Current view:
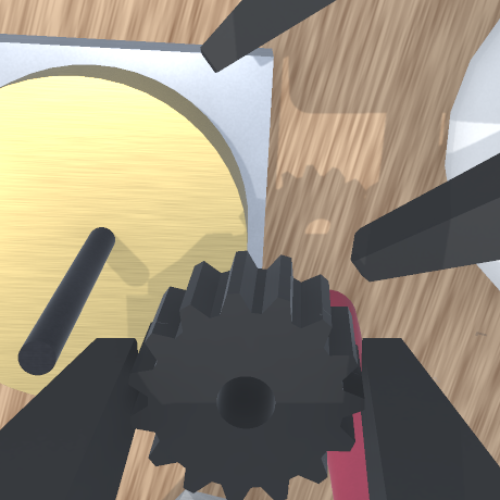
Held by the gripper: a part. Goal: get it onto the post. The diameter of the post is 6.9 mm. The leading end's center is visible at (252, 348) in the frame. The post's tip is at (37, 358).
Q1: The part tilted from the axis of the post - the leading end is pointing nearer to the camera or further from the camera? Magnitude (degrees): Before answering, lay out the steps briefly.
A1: If it were straight, the part would be seen about 28° from end-on
It's seen about 30° from end-on
Its tail end leans 30 - 28 = 2° further from the camera, so its leading end points nearer to the camera
So: nearer, 2°
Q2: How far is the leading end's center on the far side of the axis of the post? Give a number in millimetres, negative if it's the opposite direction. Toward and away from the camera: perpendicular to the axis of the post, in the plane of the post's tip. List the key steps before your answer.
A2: Leading end at (252, 348), post at (37, 358)
Gap along the axis ≈ 9.6 mm
Pushed straight on, it lands at (252, 322)
Its miss has a component of 85.6 px nearer to the camera
Scale that way ≈ 5.05 px/mm
Offset = 85.6 / 5.05 = 17.0 mm
So: -17.0
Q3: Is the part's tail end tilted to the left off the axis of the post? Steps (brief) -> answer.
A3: Leading end at (252, 348)
10 mm back along its center line: (248, 381)
If it were straight, that would be at (252, 379)
The difference has a component of 3.4 px to the left
At about 6.21 px/mm, that's 3.4 / 6.21 = 0.5 mm
Its tail end leans asin(0.5 / 10) = 3° that way, so its leading end points to the right
So: yes
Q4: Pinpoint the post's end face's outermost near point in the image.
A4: (41, 341)
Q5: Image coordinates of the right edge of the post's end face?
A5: (55, 362)
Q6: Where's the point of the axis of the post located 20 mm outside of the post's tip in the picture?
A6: (1, 422)
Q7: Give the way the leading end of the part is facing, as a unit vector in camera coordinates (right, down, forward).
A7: [0.00, -0.22, 0.97]
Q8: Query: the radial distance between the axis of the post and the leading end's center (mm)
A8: 39.9 mm
